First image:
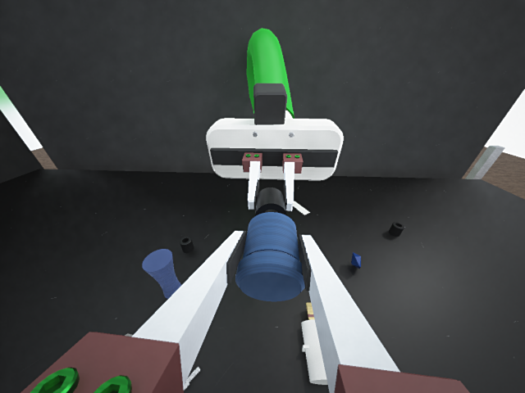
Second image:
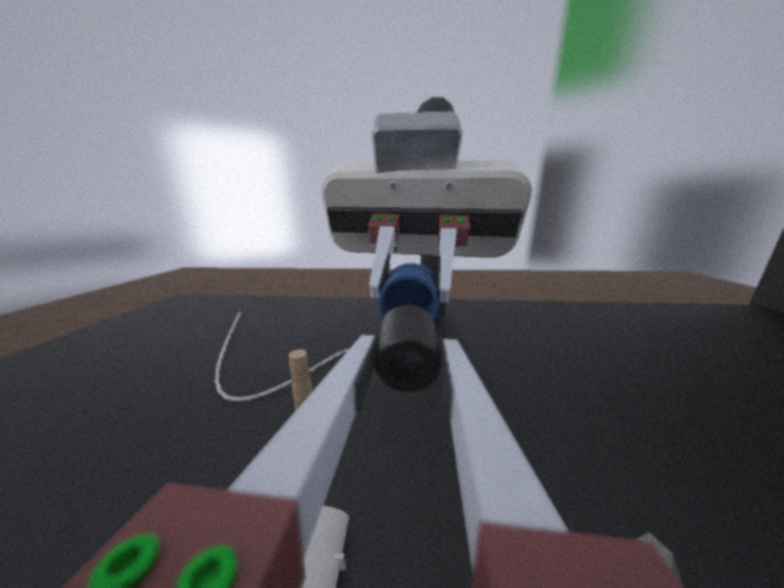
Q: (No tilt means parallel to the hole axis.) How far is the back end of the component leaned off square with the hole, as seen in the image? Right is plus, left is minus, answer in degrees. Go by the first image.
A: -3°
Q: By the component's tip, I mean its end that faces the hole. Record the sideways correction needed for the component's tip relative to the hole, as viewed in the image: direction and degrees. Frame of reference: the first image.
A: Left, 3°
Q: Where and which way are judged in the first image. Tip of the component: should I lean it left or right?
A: Left.
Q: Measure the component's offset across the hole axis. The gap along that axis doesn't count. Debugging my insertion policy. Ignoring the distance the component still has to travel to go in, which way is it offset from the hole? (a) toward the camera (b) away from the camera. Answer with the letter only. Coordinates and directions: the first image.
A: b
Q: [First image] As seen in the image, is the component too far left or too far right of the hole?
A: Too far left
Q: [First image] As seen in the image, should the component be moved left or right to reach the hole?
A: Right
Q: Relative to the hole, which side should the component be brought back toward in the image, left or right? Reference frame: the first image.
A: Right
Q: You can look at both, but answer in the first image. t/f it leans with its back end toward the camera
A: false
